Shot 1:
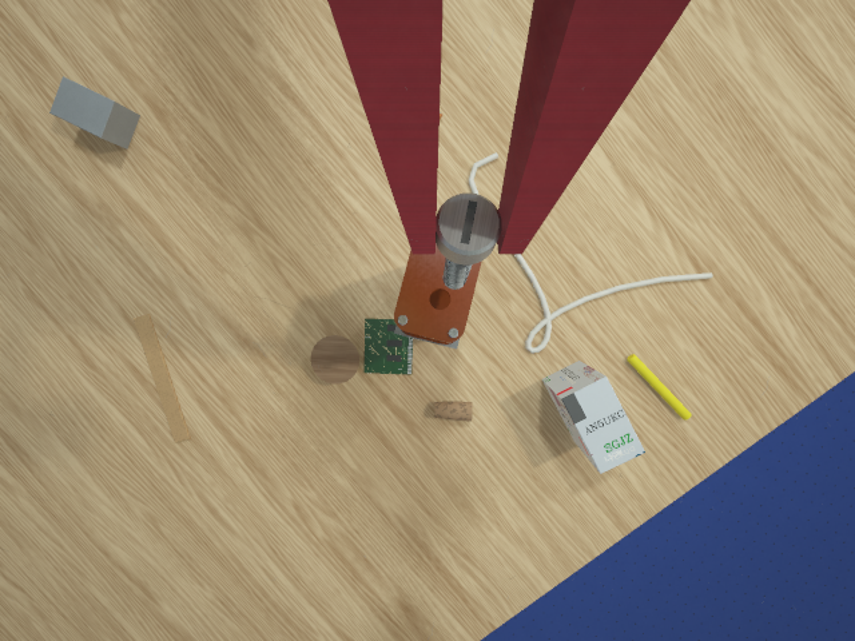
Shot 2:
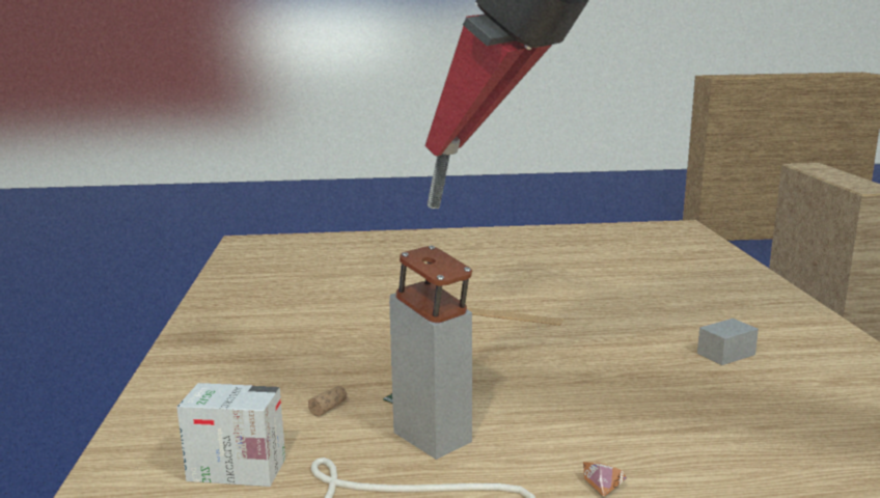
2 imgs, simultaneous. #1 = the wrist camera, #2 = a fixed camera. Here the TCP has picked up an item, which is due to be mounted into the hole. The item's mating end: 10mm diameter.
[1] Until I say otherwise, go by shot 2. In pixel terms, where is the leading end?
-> (433, 205)
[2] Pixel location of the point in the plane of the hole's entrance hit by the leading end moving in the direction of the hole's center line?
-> (426, 263)
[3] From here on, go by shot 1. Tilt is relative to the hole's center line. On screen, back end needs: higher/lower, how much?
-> Lower, 5°
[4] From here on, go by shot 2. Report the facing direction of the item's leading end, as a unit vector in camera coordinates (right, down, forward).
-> [-0.18, 0.86, 0.48]
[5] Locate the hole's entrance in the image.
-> (428, 260)
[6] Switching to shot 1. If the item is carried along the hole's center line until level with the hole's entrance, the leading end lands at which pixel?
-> (448, 296)
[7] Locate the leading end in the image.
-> (454, 278)
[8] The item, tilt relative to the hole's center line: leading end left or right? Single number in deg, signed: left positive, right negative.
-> 0
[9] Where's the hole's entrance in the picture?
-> (440, 299)
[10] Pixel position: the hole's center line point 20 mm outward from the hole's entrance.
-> (441, 293)
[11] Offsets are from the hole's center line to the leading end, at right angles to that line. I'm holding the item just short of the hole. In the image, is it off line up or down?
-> up
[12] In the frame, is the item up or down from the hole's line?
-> It's up from the line in the frame.
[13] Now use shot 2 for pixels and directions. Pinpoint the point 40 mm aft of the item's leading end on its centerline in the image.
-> (443, 157)
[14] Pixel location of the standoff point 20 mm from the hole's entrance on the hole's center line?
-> (431, 237)
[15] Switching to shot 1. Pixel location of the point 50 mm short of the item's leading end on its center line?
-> (466, 230)
